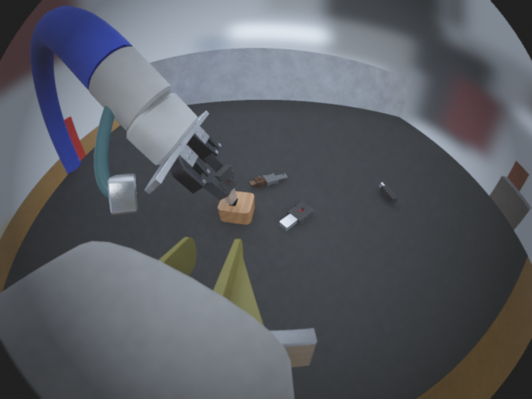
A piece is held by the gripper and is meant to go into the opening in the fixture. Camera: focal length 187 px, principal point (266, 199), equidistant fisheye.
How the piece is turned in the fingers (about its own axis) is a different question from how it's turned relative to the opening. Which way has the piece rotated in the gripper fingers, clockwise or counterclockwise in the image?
Clockwise

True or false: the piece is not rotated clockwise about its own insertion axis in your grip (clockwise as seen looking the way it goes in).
False

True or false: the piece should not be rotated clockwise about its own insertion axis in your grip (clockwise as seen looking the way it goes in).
True

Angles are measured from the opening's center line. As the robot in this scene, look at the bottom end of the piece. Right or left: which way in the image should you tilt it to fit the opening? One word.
left
